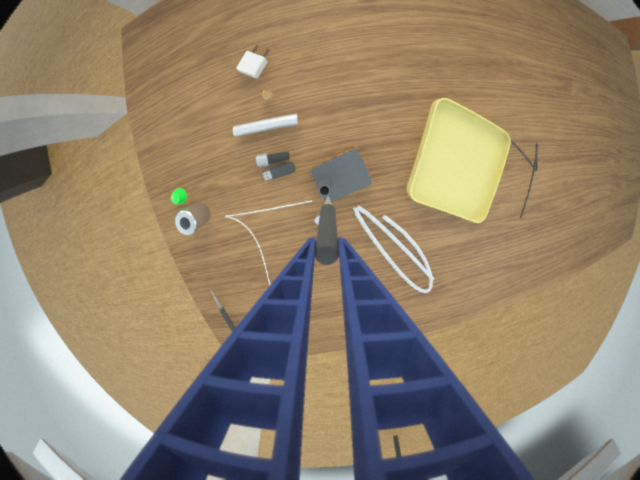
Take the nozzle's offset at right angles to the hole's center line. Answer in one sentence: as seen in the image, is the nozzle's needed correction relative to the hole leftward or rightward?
Its needed correction is leftward.
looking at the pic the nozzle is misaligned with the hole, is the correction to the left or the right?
to the left
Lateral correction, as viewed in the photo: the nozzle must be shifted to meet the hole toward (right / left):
Left
